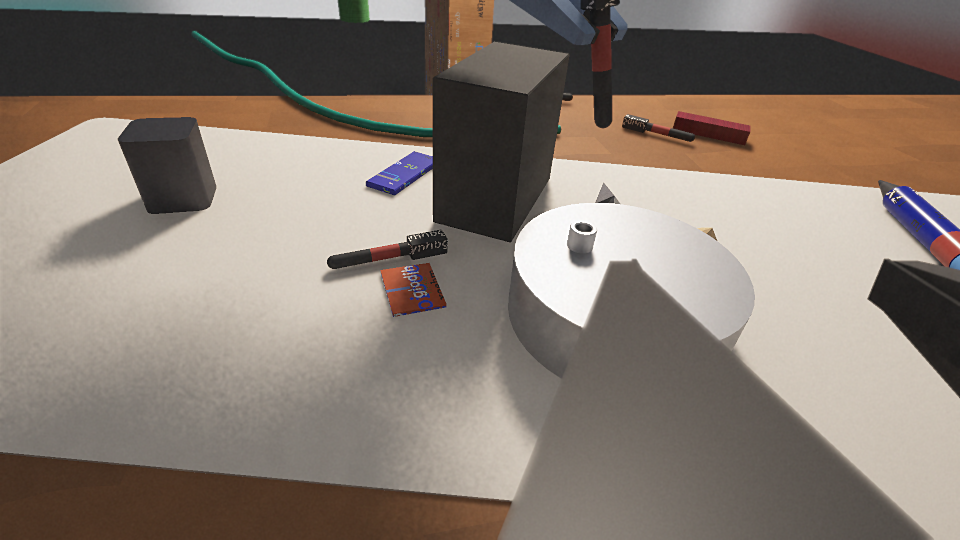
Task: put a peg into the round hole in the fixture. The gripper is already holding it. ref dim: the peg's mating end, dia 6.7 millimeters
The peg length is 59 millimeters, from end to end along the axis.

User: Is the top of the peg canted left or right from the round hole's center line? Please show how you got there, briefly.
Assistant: Bottom at (603, 127)
30 mm back along its center line: (600, 40)
If it were straight, that would be at (622, 41)
The difference has a component of 21.5 px left
At about 3.0 px/mm, that's 21.5 / 3.0 = 7.2 mm
Its top leans asin(7.2 / 30) = 14° that way, so its bottom points right
Answer: left

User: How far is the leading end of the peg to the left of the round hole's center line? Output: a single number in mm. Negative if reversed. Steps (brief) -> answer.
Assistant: Bottom at (603, 127), round hole at (583, 227)
Gap along the axis ≈ 43.4 mm
Pushed straight in, it lands at (582, 226)
Its miss has a component of 1.8 px left
Scale that way ≈ 2.39 px/mm
Offset = 1.8 / 2.39 = 0.8 mm
Answer: 0.8

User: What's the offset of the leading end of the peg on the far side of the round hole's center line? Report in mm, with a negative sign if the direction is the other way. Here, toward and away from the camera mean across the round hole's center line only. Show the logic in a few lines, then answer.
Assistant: Bottom at (603, 127), round hole at (583, 227)
Gap along the axis ≈ 43.4 mm
Pushed straight in, it lands at (582, 226)
Its miss has a component of 0.7 px to the far side
Scale that way ≈ 1.22 px/mm
Offset = 0.7 / 1.22 = 0.6 mm
Answer: 0.6
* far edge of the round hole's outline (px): (584, 223)
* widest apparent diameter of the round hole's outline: 17 px
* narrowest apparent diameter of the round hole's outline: 9 px
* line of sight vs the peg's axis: 73 degrees
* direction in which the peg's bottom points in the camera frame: [0.15, 0.85, 0.51]
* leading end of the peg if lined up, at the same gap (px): (605, 128)
